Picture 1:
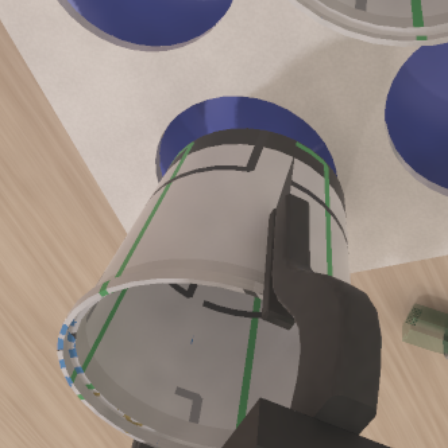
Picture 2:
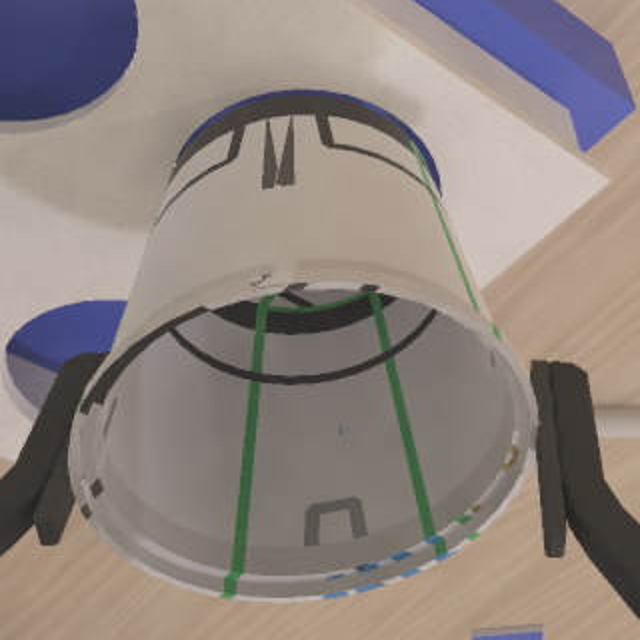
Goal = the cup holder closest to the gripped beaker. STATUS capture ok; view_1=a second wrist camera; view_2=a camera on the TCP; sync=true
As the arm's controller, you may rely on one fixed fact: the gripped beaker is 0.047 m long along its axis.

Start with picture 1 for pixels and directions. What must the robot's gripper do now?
Swing the gripped beaker's back end 3.3 deg to the left and 5.6 deg toward the viewer, pivoting on its leading end. Move the gripped beaker 3.9 mm to the left. Then push it straight in.
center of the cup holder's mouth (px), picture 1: [244, 178]
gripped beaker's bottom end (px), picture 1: [254, 200]
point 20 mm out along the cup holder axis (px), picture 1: [225, 230]
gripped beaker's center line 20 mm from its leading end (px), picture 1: [238, 265]
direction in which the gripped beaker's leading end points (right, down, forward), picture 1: [0.13, -0.56, 0.82]
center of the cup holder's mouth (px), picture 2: [307, 198]
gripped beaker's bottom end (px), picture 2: [301, 208]
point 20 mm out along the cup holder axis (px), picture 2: [300, 289]
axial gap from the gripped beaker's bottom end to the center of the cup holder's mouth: 6.5 mm
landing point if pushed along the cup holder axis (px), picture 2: [303, 180]
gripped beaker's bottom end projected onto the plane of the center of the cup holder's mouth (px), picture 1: [259, 185]
